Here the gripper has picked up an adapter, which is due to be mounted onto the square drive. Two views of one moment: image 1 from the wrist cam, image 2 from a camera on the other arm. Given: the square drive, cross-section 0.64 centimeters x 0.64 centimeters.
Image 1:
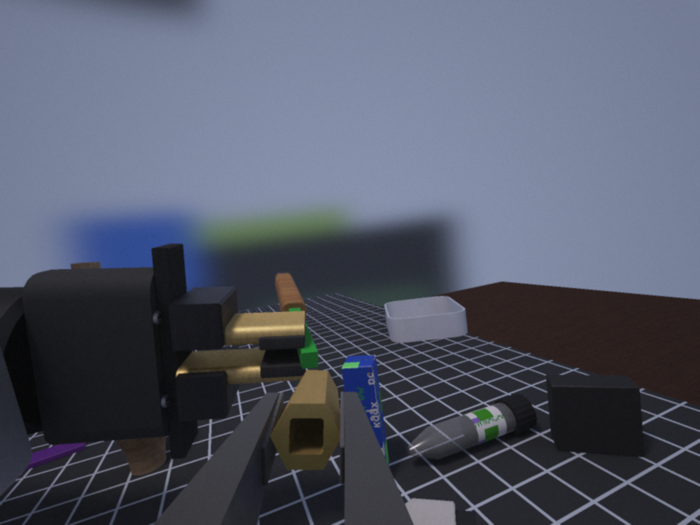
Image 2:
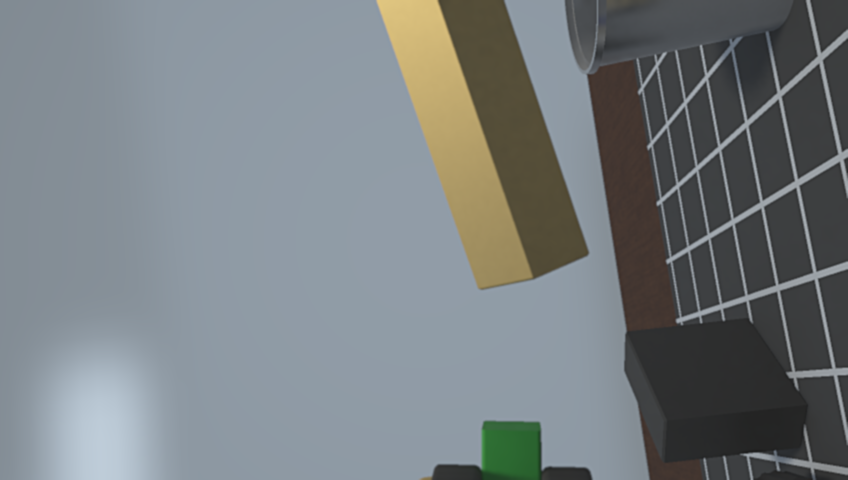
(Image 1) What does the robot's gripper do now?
Swing the adapter's back end 5° to the right and 21° away from the viewer, pivoting on its leading end. Turn it 4° anticlockwise, as seen from its back end. Shift the adapter 1 mm to the right and 2 mm toward the viewer. Then push it straight on.

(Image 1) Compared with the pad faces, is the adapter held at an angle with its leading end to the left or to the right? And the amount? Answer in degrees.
Left, 2°

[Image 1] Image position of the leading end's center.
(316,389)

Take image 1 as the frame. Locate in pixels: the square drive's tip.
(310,360)

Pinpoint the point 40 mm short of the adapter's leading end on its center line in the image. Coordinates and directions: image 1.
(309,424)

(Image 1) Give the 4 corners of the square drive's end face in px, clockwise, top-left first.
(301,353), (318,351), (318,367), (302,369)

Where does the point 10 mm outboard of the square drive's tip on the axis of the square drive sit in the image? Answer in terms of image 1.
(314,372)

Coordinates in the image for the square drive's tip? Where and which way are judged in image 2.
(511,425)

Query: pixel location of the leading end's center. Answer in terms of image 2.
(534,267)

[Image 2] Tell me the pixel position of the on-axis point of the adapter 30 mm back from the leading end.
(443,3)

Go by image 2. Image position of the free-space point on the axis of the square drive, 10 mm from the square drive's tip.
(511,333)

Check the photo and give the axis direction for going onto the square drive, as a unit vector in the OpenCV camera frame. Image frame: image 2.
[0.00, 1.00, -0.06]

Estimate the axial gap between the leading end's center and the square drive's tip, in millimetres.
17 mm

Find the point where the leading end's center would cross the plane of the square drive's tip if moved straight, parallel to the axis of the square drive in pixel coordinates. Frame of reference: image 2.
(535,426)

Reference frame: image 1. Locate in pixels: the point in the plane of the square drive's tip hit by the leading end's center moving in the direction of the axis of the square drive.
(309,366)

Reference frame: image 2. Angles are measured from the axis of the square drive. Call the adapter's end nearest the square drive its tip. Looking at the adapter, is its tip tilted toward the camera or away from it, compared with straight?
away

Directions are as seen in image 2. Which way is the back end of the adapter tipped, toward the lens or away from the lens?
Toward the lens
